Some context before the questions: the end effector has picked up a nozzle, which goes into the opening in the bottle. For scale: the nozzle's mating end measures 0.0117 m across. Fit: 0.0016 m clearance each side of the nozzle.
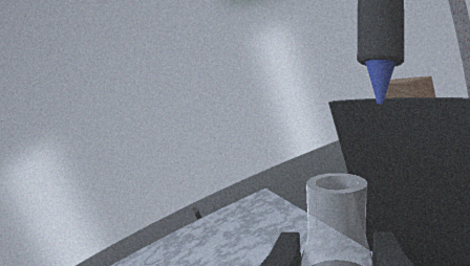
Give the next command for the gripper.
Tilt the nozzle's back end 13 degrees to the near side, pivoting on its tip. Move the nozzle 15.1 mm left and 23.0 mm to the near side. Then slide it straight in.
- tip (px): [380, 103]
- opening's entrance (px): [336, 182]
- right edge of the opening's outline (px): [358, 182]
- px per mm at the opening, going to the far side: 1.0
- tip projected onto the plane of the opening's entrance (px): [377, 164]
